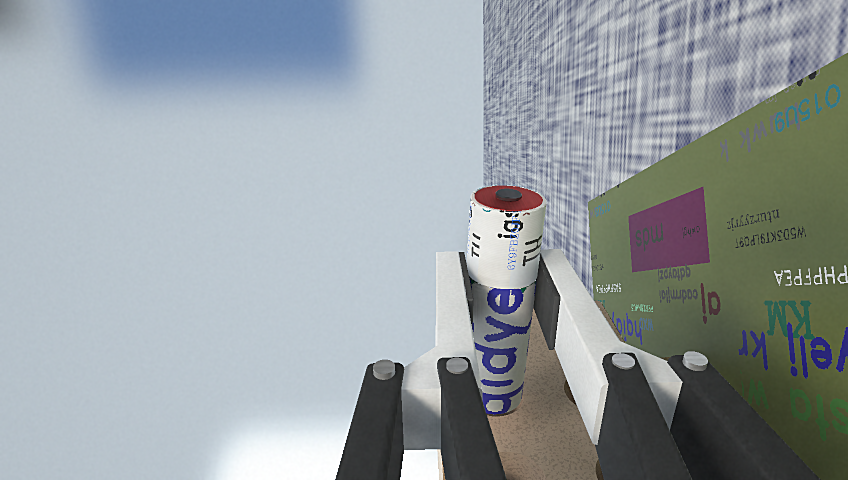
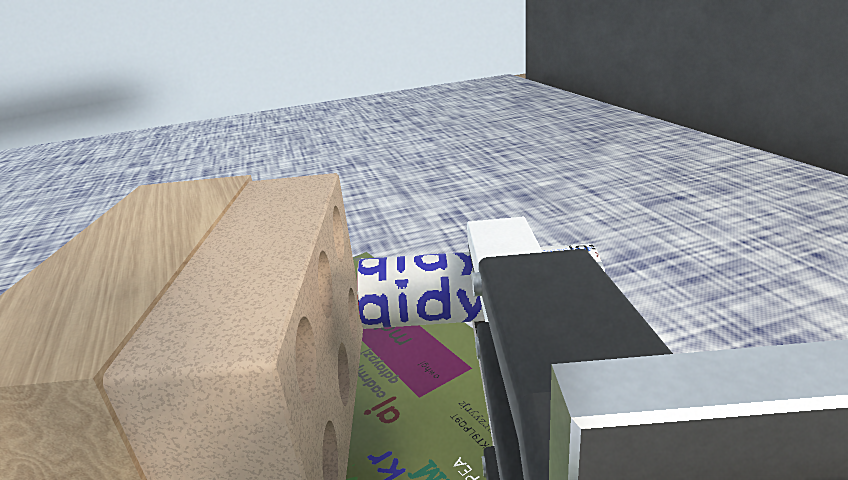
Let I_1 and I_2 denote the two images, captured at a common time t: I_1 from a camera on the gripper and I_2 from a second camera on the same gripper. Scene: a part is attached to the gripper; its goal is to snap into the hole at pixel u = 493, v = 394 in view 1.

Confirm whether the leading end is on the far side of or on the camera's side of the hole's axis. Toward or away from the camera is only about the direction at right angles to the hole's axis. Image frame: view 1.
camera's side
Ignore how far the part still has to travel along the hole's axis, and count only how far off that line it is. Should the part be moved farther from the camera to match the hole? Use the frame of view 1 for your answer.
Yes
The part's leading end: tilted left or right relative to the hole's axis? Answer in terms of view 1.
left
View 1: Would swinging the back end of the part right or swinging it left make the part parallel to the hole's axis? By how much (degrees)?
2° left
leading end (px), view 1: (490, 392)
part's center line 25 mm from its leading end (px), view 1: (496, 330)
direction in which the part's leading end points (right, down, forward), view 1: [-0.02, 0.90, 0.44]
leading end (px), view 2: (361, 293)
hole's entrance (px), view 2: (325, 284)
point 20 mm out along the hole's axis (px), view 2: (386, 278)
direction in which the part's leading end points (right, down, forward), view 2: [-1.00, 0.07, -0.01]
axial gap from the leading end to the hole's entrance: 13 mm
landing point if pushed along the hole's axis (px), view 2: (317, 297)
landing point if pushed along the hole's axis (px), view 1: (488, 421)
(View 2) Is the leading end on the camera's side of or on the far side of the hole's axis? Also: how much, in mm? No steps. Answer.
13 mm to the camera's side
